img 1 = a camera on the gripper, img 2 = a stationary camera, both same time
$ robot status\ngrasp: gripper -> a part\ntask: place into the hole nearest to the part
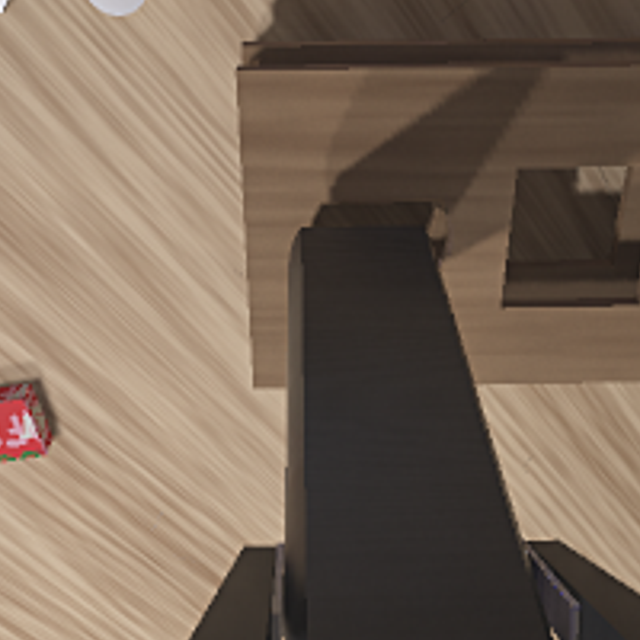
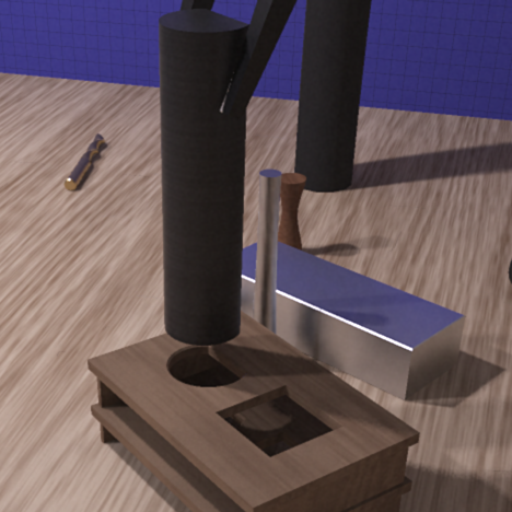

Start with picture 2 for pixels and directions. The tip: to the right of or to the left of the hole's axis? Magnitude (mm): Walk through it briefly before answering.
Tip at [203, 325], hole at [207, 364]
Gap along the axis ≈ 18.3 mm
Pushed straight in, it lands at [203, 358]
Its miss has a component of 4.7 px to the left
Scale that way ≈ 2.05 px/mm
Offset = 4.7 / 2.05 = 2.3 mm
Answer: left, 2.3 mm
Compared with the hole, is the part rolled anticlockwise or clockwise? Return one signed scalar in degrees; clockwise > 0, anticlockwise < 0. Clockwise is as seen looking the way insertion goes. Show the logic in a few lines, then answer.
Across its tip, its midline runs from [177, 334] to [228, 317]
Matched to the hole, that would run from [177, 334] to [228, 317]
So it's rolled about 0°
Answer: 0
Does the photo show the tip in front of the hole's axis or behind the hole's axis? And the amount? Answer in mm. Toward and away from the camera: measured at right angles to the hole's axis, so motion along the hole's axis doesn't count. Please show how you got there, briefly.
Picture 2: tip at [203, 325], hole at [207, 364]
Picture 1: tip at [361, 265], hole at [379, 243]
Let g be the gap along the axis, d the offset away from picture 2's camera, and s the offset to the right in picture 2
s ≈ -2.3 mm
In picture 2 it looks 18.7 mm out along the axis: 0.85 g + 0.53 d = 18.7
In picture 1 it looks 4.6 mm out along the axis: 0.4 g - 0.67 d - 0.63 s = 4.6
Solving: g = 18.2 mm, d = 6.1 mm
Answer: behind, 6.1 mm
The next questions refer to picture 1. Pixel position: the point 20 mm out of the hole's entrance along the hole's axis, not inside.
[385, 274]
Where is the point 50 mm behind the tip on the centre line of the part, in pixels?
[375, 364]
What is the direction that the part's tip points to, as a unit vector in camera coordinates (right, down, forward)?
[-0.02, -0.58, 0.82]
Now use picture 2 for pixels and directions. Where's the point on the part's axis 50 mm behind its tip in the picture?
[203, 229]
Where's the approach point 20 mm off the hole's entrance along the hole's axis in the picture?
[208, 328]
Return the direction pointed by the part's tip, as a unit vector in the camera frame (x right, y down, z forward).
[0.00, 0.82, 0.58]
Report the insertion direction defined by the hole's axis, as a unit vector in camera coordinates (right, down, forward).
[0.00, 0.82, 0.58]
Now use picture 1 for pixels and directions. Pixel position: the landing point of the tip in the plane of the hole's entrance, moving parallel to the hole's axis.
[357, 238]
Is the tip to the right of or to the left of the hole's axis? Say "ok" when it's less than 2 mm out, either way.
left
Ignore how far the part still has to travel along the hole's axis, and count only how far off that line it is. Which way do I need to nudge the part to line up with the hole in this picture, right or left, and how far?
Right, 5.9 mm
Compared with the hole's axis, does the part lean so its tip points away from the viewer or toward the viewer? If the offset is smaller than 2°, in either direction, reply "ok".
ok
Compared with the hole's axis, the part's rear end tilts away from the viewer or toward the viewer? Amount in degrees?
0°
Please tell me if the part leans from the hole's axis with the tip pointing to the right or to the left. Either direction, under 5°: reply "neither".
neither
